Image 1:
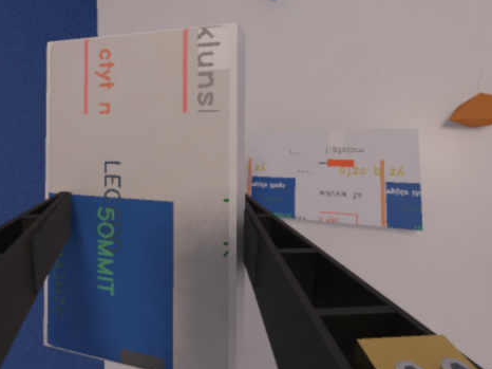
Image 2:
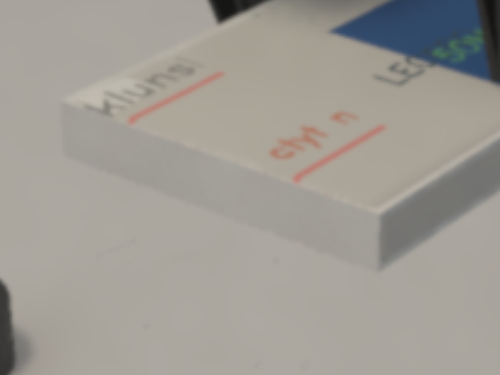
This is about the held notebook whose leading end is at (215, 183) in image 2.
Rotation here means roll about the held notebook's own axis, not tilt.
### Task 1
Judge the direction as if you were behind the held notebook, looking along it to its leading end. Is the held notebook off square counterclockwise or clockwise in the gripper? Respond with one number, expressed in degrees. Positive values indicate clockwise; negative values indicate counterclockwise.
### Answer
-25.3
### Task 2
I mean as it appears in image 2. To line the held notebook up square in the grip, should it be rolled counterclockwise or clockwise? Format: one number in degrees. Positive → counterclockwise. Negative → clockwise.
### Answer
+25.3
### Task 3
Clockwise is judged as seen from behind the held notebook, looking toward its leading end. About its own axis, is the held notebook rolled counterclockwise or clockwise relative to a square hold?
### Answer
counterclockwise
